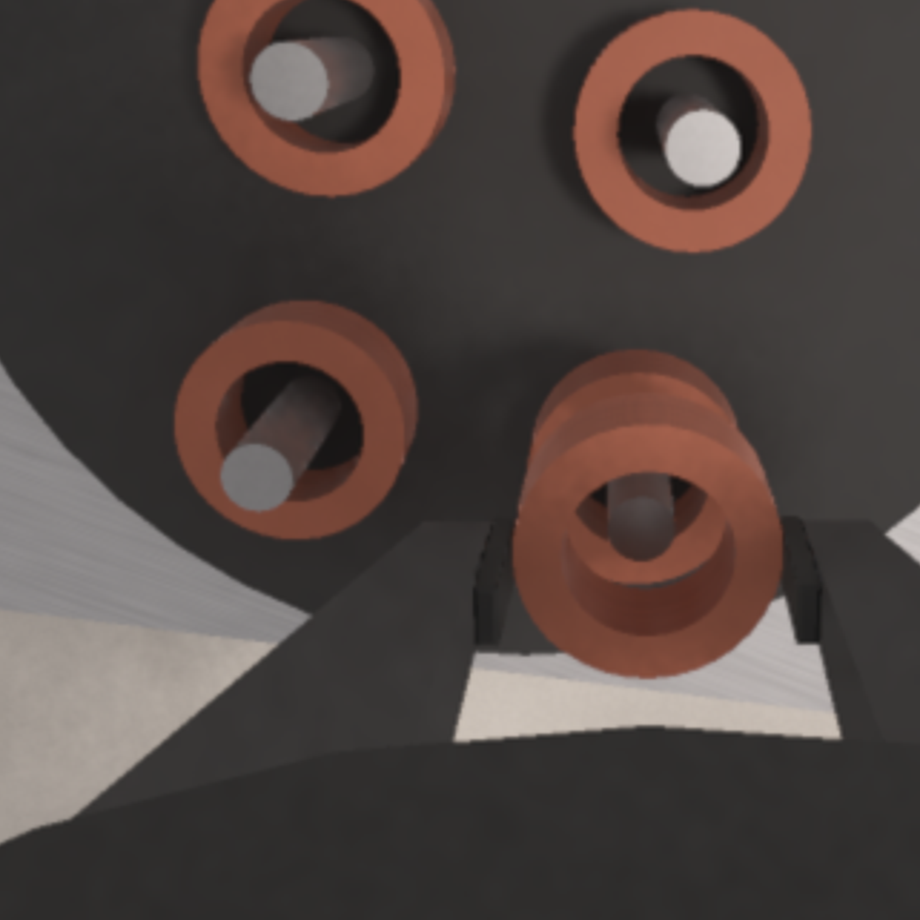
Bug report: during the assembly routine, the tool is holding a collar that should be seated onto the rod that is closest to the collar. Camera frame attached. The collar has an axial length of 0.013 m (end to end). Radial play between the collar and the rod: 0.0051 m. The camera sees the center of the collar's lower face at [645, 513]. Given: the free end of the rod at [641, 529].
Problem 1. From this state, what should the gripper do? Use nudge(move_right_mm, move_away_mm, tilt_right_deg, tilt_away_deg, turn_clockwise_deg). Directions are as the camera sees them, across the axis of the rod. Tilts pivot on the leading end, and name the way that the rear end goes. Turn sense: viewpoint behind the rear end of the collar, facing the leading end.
nudge(-0.6, 3.1, 0, 0, 0)
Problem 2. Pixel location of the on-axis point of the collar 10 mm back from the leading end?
[647, 544]
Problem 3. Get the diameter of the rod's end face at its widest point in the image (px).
68 px
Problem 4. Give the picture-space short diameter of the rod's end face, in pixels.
64 px
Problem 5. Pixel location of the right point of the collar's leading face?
[769, 504]
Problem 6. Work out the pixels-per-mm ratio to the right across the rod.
8.9
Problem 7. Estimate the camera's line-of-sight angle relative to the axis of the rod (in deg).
20°
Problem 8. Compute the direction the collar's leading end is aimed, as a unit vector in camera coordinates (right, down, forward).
[-0.05, -0.30, 0.95]
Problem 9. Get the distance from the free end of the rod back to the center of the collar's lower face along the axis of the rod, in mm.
3.4 mm
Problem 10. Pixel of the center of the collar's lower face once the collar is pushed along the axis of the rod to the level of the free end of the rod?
[645, 503]
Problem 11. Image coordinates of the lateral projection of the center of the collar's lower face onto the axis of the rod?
[642, 540]
